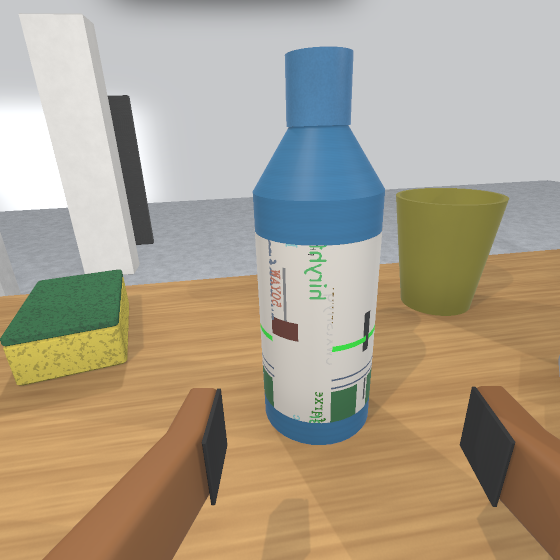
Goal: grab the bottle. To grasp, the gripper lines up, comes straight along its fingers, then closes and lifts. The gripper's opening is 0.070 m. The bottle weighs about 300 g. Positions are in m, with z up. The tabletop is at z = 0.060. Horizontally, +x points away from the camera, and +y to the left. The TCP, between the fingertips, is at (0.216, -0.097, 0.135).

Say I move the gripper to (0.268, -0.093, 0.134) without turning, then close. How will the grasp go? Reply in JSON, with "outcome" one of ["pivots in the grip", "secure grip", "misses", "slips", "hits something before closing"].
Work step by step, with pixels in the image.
Open fingertips: (230, 331) and (394, 329)
Their height above the table: 0.074 m
Way in: clear.
Between the pads: nothing. They close 0.007 m short of it.
Answer: {"outcome": "misses"}
